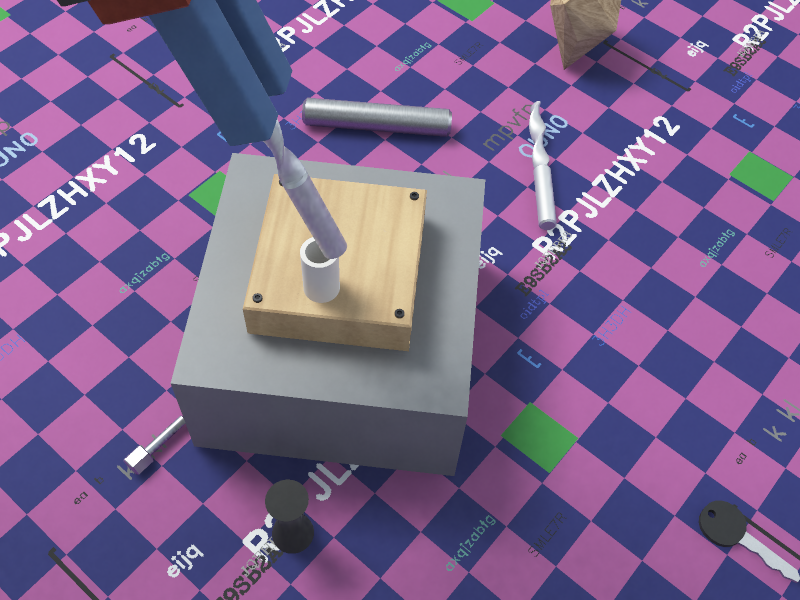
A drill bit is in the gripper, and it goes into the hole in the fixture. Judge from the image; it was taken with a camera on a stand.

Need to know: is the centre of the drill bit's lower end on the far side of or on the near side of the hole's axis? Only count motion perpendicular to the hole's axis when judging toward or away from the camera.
Near side
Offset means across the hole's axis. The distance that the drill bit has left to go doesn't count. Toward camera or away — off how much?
7.5 mm toward the camera.
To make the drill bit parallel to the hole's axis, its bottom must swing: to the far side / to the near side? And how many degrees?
Far side, 9.2 deg
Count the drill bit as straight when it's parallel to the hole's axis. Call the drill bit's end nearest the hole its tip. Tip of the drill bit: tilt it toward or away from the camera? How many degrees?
Away, 9.2°
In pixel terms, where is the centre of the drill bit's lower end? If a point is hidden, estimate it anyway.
(336, 250)
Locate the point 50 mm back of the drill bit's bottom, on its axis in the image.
(284, 160)
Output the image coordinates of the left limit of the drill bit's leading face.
(326, 253)
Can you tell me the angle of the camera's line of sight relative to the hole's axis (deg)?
35.3 deg
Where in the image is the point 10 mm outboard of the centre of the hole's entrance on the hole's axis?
(318, 237)
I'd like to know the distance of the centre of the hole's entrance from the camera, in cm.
38.5 cm
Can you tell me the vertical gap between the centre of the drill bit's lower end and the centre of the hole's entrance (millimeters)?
10.7 mm
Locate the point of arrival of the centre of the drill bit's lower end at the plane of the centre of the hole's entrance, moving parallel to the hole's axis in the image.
(336, 265)
